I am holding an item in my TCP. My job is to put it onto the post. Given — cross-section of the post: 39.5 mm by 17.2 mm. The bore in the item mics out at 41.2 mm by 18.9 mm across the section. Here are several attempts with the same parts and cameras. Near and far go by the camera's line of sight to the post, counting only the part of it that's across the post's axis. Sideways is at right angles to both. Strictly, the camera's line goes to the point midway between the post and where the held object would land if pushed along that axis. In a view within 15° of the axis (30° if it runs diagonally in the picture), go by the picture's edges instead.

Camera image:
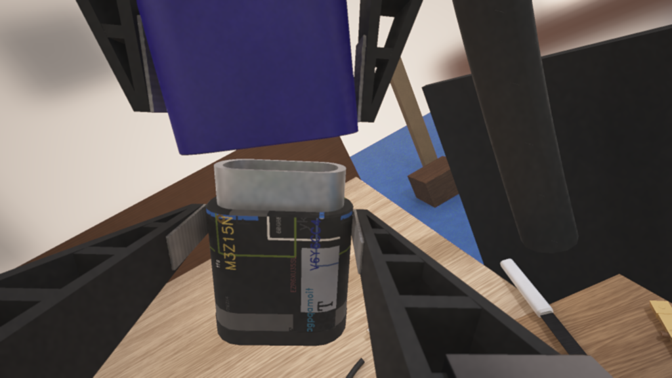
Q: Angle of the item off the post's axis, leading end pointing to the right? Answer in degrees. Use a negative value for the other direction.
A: 9

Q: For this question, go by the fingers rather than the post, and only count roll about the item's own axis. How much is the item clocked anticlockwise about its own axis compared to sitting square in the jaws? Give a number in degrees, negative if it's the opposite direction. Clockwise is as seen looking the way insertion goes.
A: 0

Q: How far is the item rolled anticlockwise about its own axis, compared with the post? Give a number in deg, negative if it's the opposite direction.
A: 5

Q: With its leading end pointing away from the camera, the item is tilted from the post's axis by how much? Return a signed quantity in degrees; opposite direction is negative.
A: -2
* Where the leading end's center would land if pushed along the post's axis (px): (274, 171)

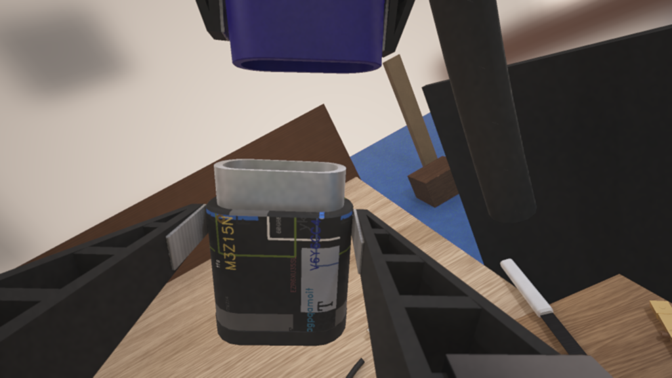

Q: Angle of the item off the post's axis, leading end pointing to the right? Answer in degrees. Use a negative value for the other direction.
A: 3

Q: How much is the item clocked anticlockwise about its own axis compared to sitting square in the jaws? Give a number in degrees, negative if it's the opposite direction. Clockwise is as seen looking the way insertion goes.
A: 0

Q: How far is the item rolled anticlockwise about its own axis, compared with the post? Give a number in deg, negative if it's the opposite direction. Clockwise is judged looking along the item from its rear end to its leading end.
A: 11
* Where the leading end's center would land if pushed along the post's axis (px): (308, 160)

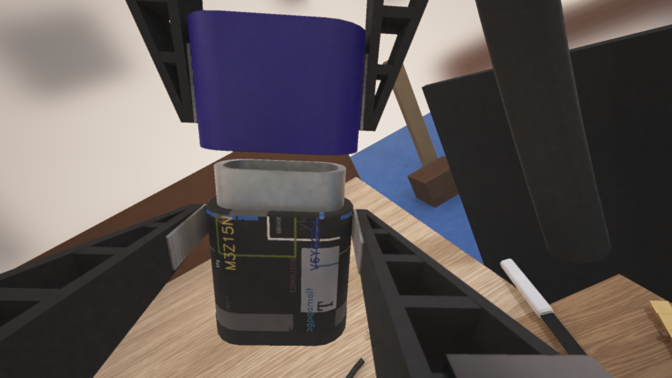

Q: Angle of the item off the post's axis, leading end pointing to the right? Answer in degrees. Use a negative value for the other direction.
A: 0

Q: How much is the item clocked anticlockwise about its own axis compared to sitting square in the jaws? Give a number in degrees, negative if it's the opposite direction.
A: 0

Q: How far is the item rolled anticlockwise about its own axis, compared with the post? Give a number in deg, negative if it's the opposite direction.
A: 0

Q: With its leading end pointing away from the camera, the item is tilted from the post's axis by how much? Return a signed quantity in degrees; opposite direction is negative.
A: 0
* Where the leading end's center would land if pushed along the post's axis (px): (282, 165)

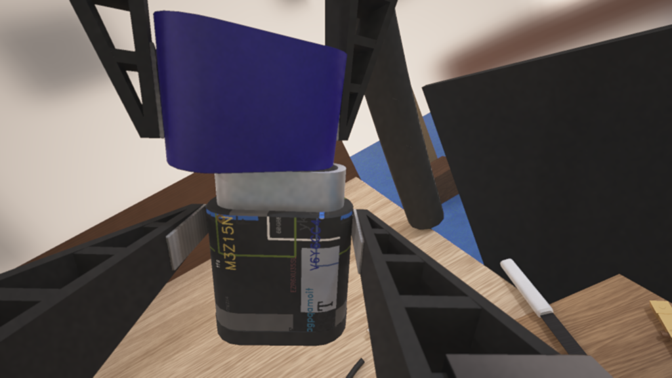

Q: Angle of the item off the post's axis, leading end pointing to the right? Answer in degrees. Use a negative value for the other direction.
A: -4

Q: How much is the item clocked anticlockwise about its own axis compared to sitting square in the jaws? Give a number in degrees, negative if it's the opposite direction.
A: 0

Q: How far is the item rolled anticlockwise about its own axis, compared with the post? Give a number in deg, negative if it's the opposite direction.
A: 28

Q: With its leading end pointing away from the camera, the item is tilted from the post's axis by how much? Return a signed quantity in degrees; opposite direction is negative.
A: 4
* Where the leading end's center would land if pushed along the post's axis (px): (259, 166)

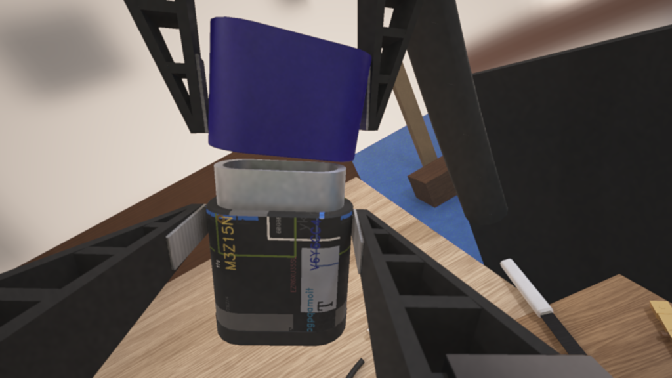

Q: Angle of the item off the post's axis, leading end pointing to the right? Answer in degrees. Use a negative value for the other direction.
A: -6

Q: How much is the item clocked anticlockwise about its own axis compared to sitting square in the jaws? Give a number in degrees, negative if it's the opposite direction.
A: 0

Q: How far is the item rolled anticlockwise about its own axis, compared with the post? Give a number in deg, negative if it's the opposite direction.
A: 16
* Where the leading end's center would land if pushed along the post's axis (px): (286, 162)

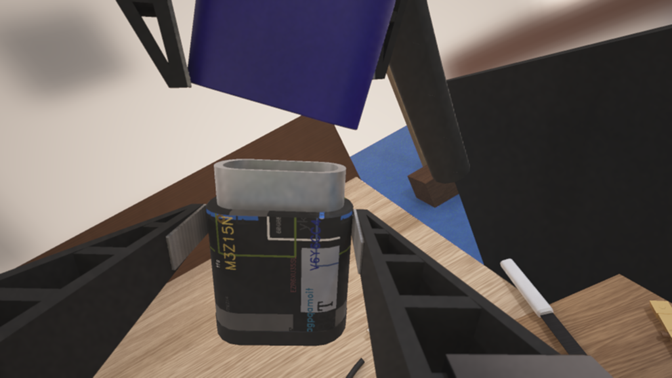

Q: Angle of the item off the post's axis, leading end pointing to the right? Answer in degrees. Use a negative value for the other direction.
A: -13

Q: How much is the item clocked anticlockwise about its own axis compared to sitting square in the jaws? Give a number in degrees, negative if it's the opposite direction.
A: -27

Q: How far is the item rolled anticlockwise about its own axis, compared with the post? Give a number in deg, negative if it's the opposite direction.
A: 0
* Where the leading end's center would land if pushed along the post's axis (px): (278, 168)

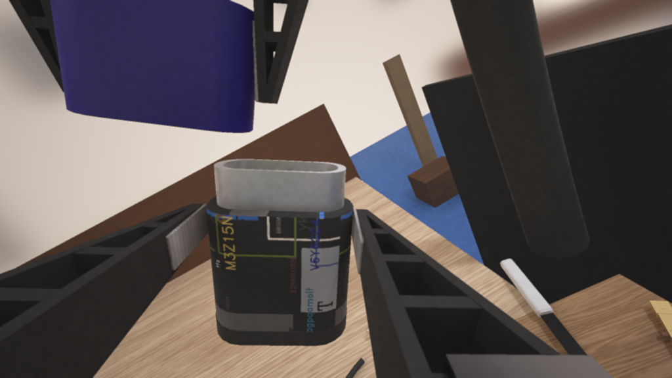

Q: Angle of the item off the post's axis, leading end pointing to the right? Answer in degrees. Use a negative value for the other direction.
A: -5

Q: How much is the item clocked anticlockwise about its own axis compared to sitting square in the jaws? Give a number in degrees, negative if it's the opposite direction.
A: 13

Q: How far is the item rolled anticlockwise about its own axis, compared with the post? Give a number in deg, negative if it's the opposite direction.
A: 13

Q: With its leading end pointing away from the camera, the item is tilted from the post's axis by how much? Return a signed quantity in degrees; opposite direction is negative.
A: 5
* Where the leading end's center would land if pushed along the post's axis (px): (177, 160)

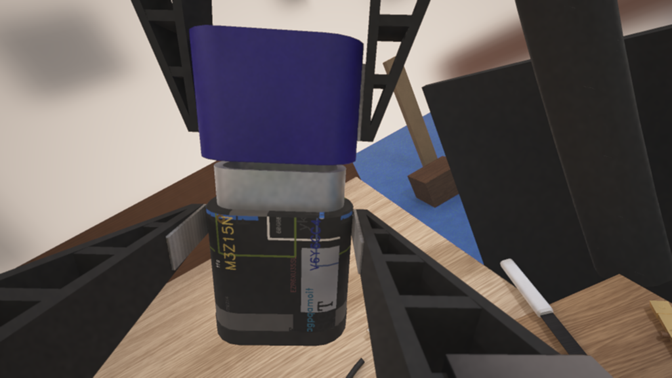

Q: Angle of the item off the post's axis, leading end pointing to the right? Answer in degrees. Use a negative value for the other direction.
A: 0

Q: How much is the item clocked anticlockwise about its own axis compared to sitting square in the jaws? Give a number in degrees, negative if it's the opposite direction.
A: 7

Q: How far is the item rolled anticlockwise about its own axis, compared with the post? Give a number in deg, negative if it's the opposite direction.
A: 0

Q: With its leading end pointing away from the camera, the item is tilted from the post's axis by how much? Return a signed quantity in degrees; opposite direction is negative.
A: 0
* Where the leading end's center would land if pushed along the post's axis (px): (281, 164)
